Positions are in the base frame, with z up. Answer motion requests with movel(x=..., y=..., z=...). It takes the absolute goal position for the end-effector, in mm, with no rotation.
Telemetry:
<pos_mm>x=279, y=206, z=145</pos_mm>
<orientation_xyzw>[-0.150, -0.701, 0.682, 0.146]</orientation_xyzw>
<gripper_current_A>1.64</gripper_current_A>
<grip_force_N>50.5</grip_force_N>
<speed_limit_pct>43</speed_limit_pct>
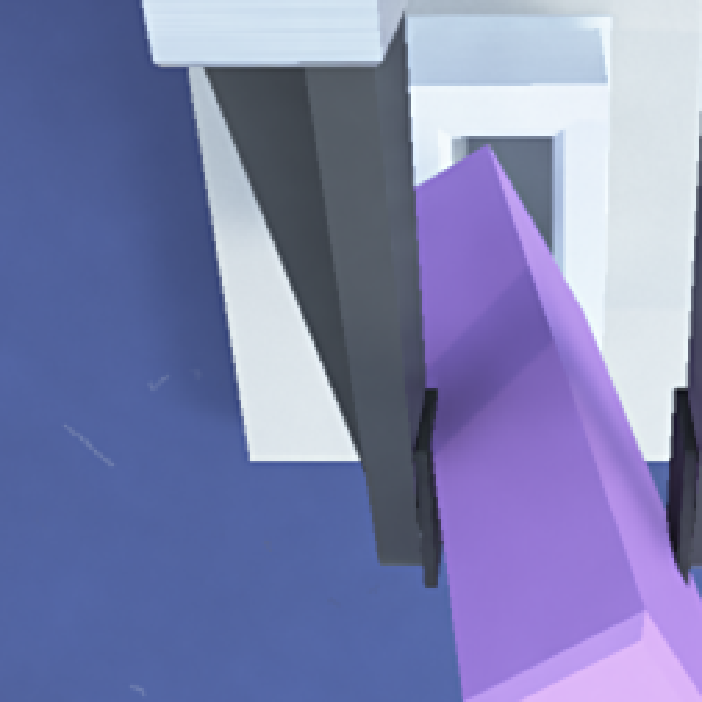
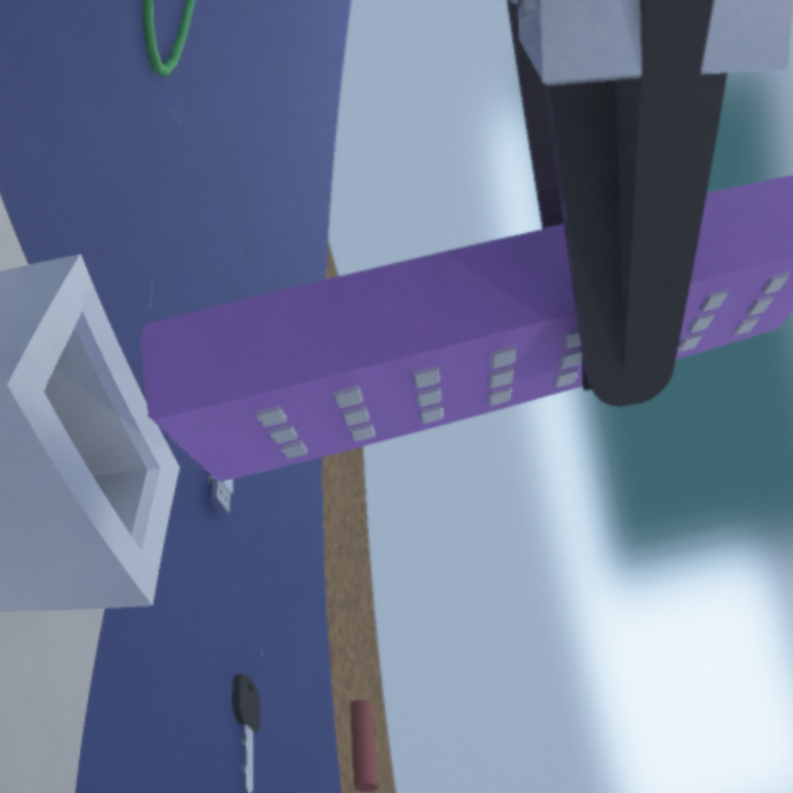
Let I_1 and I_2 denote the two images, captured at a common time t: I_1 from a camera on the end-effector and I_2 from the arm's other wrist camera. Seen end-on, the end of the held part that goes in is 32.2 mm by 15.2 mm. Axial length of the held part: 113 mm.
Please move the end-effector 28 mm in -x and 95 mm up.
movel(x=251, y=206, z=240)

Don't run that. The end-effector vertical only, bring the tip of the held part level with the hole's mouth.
movel(x=279, y=206, z=130)
